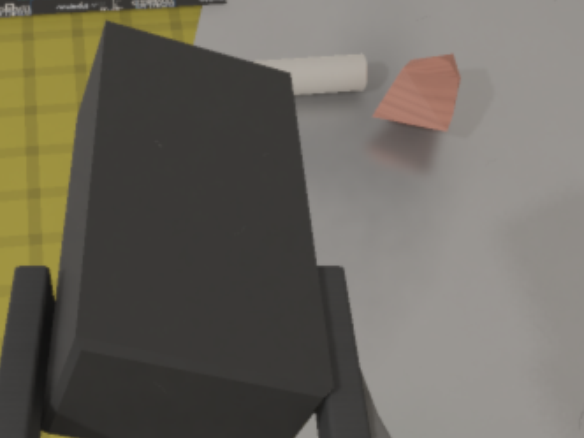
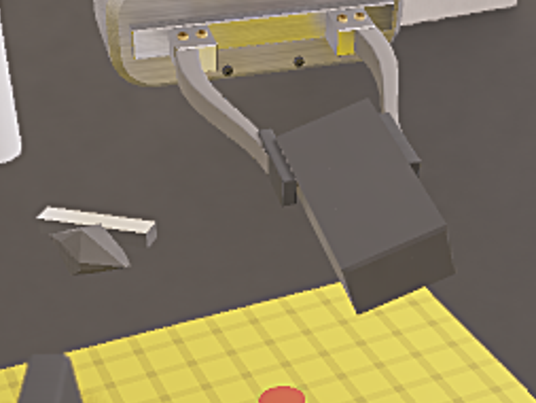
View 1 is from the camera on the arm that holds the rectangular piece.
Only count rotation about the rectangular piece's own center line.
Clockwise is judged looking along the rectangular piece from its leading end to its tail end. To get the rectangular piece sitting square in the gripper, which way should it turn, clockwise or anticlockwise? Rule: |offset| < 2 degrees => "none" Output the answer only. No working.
clockwise
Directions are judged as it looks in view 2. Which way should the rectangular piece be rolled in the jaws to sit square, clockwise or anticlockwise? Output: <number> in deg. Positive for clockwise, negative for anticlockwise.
+18
